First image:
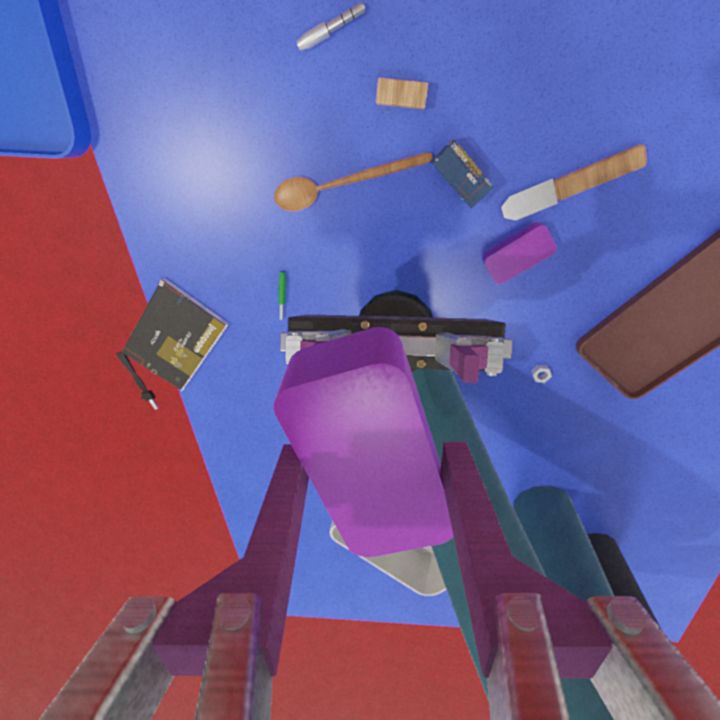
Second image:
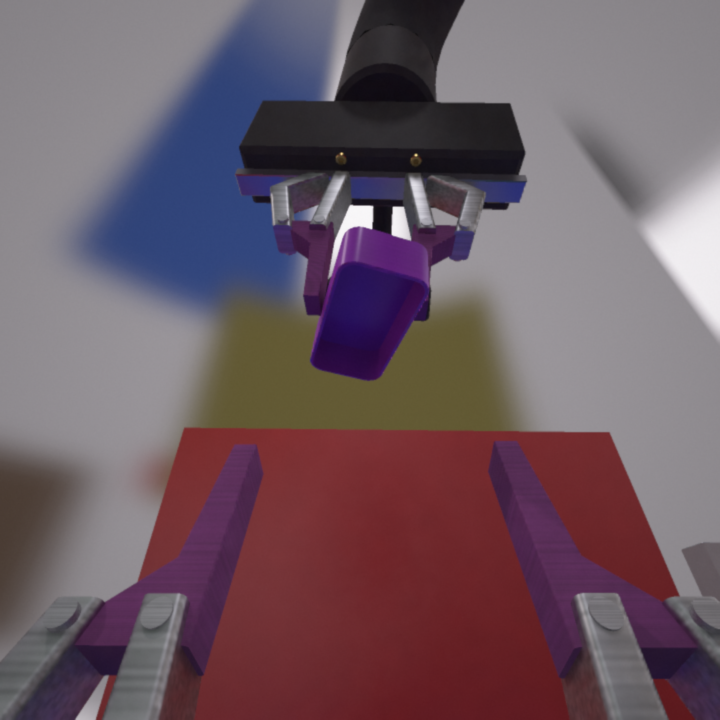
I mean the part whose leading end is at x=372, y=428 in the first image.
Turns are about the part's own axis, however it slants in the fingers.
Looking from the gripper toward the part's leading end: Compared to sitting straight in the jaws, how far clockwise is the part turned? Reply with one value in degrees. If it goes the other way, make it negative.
-17
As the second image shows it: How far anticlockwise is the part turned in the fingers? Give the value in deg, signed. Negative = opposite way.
-17
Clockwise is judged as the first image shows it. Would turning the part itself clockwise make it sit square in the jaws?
Yes
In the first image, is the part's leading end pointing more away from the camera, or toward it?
Away
